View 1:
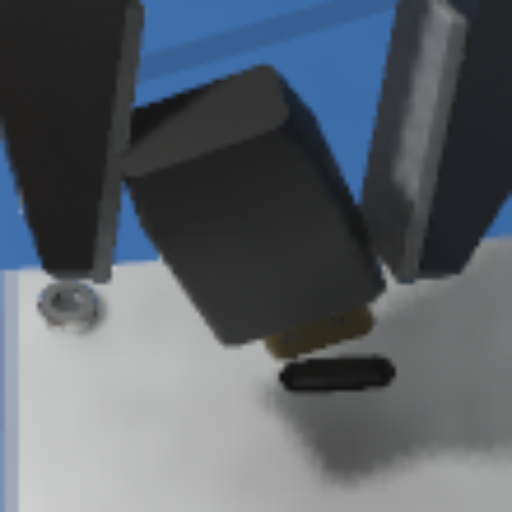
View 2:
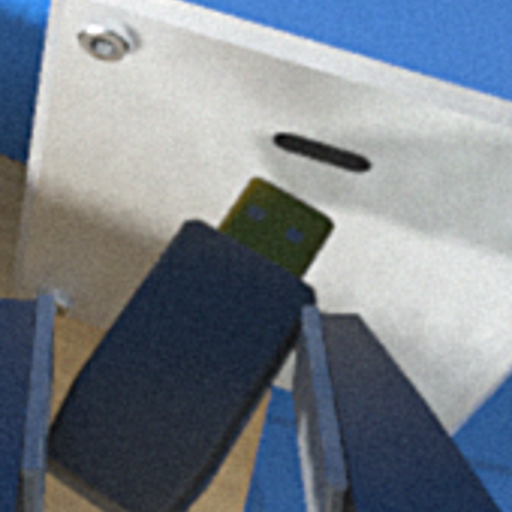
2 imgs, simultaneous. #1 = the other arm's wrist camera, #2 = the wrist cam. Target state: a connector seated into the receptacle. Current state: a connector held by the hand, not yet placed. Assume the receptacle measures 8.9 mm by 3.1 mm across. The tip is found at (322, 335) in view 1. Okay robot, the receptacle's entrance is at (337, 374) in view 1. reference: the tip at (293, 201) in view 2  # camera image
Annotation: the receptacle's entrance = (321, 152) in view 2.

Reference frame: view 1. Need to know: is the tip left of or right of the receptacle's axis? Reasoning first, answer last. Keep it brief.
Tip at (322, 335), receptacle at (337, 374)
Gap along the axis ≈ 5.6 mm
Pushed straight in, it lands at (319, 375)
Its miss has a component of 17.5 px left
Scale that way ≈ 13.06 px/mm
Offset = 17.5 / 13.06 = 1.3 mm
=> Left
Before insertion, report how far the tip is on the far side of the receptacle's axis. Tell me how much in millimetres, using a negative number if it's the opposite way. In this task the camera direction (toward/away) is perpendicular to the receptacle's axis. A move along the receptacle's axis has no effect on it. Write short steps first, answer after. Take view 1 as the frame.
View 1: tip at (322, 335), receptacle at (337, 374)
View 2: tip at (293, 201), receptacle at (321, 152)
Let g be the gap along the axis, d the offset away from view 1's camera, and s the offset to the right in view 1
s ≈ -1.3 mm
In view 1 it looks 2.8 mm out along the axis: 0.54 g + 0.84 d + 0.01 s = 2.8
In view 2 it looks 4.6 mm out along the axis: 0.84 g - 0.52 d + 0.15 s = 4.6
Solving: g = 5.6 mm, d = -0.2 mm
=> -0.2
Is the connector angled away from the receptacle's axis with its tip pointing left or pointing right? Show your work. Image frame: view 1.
Tip at (322, 335)
20 mm back along its center line: (245, 201)
If it were straight, that would be at (331, 166)
The difference has a component of 83.8 px left
At about 15.25 px/mm, that's 83.8 / 15.25 = 5.5 mm
Its back end leans asin(5.5 / 20) = 16° that way, so its tip points right
=> Right
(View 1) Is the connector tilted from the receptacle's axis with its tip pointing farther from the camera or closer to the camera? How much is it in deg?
Farther, 8°
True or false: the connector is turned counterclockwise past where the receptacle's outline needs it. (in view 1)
True
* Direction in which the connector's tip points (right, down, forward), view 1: [0.31, 0.51, 0.80]
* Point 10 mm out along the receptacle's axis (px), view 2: (298, 251)
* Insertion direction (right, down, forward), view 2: [0.30, -0.76, 0.58]
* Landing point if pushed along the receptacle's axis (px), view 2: (306, 147)
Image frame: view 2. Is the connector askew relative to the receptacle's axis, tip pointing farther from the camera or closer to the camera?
Closer
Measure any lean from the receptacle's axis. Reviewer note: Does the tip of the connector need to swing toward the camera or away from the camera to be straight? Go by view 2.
The tip needs to swing 3° away from the camera.
